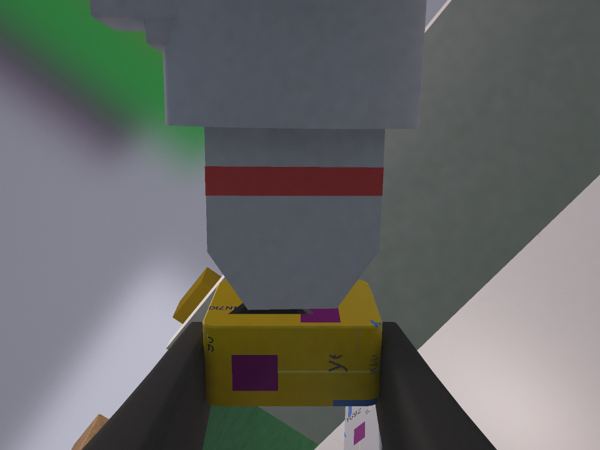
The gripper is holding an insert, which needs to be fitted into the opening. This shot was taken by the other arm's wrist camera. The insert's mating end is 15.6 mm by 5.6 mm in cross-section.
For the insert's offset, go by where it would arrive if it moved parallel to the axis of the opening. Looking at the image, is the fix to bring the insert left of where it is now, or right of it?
The fix is to bring it left.

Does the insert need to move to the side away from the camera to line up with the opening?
Yes

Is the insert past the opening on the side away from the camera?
No

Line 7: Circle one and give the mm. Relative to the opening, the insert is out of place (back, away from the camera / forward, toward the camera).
Forward, toward the camera, 64.8 mm

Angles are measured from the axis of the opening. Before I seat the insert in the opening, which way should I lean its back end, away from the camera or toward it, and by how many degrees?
Toward the camera, by 2.4 degrees.

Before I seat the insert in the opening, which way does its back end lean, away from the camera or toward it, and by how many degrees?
Away from the camera, by 2.4 degrees.

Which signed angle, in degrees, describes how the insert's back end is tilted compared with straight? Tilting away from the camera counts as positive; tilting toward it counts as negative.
+2.4°

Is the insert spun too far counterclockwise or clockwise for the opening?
Counterclockwise
